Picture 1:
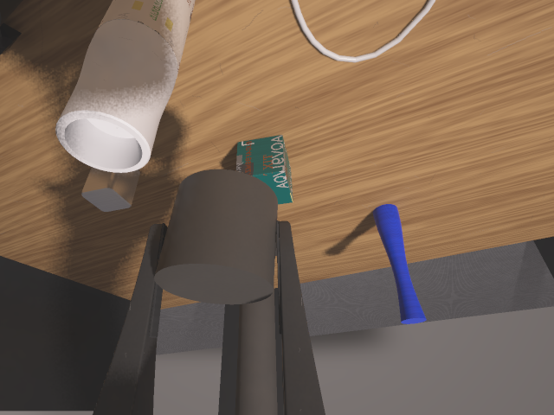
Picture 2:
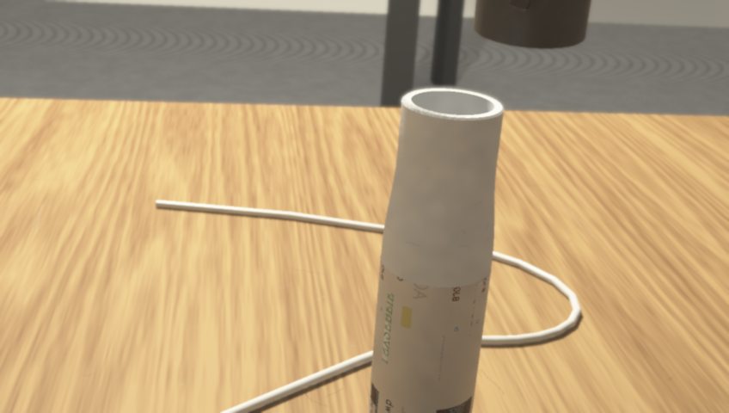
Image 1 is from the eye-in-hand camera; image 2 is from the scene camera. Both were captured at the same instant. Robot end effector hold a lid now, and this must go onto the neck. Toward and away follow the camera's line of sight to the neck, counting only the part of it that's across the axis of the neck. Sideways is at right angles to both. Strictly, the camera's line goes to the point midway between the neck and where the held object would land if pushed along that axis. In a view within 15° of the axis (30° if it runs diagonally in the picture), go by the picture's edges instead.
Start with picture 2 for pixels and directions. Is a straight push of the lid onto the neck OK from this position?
Not yet. Tilt the lid's rear end 4.2 deg away from the camera, pivoting on its leading end. Move the lid 19 mm left and 38 mm toward the camera. Then guide it straight on.
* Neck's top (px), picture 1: (104, 146)
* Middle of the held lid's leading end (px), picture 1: (228, 200)
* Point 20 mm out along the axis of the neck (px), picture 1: (86, 195)
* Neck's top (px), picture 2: (452, 102)
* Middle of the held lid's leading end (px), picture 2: (528, 32)
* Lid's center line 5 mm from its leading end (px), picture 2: (530, 16)
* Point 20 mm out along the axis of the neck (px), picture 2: (460, 30)
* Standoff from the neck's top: 14 mm
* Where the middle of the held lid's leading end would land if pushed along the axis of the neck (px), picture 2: (522, 76)
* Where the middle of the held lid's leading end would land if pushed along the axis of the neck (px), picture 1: (230, 170)
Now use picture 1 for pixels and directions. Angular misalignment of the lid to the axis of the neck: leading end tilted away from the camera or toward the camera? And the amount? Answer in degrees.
Toward, 1.8 deg
